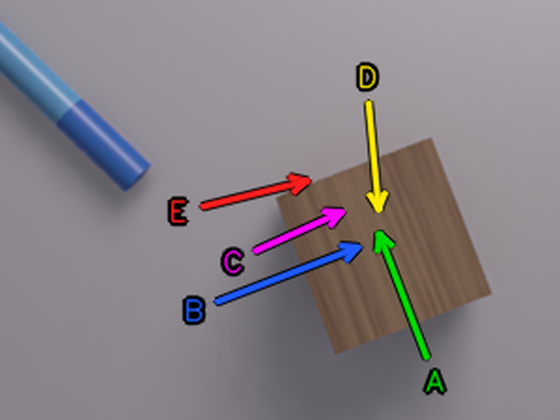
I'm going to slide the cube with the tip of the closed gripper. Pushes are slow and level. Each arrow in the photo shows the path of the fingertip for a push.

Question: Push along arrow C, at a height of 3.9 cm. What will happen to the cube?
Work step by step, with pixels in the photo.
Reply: The push goes from (255, 250) to (341, 212).
In the photo, it goes mostly right.
The center of mass is at (381, 241).
The push's line passes above the center of mass.
Pushing right, above the center of mass, turns it clockwise.
Answer: It slides, and turns clockwise by about 30° (seen from above).
